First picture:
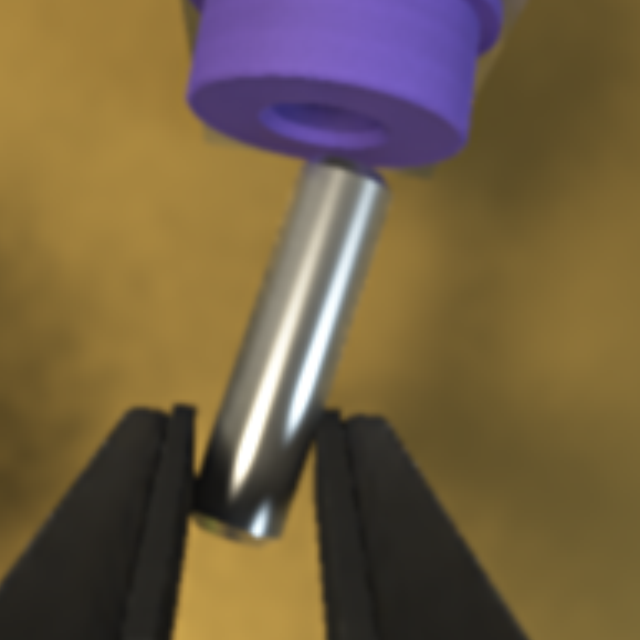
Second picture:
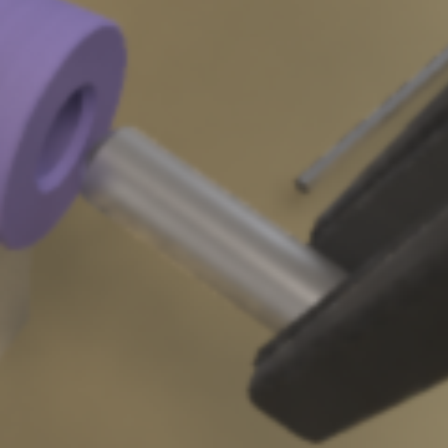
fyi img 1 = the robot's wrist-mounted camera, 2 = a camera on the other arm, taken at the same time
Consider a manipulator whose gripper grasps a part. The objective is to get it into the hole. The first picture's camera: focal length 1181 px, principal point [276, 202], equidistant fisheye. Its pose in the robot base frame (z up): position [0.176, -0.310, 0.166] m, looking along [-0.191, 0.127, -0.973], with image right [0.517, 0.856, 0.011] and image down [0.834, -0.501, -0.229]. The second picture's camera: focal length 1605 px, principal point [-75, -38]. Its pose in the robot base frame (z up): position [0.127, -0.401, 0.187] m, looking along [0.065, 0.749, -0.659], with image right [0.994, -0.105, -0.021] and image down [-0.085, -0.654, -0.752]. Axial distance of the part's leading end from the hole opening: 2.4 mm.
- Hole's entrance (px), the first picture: [325, 126]
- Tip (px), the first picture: [350, 167]
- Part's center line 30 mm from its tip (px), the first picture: [251, 469]
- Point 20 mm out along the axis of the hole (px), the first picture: [291, 339]
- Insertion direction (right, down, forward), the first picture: [0.16, -0.96, 0.23]
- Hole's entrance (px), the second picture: [66, 137]
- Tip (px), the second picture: [98, 156]
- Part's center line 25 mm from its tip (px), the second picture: [293, 292]
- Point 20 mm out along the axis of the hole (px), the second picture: [239, 219]
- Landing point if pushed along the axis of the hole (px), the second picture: [79, 147]
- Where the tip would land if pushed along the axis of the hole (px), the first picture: [354, 144]

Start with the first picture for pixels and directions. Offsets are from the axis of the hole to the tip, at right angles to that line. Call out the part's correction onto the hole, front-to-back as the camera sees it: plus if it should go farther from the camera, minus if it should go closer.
-4.3 mm

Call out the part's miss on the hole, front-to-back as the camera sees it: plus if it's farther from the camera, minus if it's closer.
+4.3 mm

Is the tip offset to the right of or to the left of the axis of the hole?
Right

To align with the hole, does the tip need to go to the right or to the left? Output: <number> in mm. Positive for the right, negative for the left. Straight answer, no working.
-3.0

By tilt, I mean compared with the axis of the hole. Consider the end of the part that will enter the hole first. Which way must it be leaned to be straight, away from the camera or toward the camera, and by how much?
Away from the camera, 3°

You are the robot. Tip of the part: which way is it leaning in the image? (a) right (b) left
a

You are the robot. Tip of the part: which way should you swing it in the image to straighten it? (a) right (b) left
b

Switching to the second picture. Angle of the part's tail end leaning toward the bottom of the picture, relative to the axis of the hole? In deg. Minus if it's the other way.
9

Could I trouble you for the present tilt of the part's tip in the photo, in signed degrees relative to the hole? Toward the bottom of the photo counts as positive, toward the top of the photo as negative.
-9°
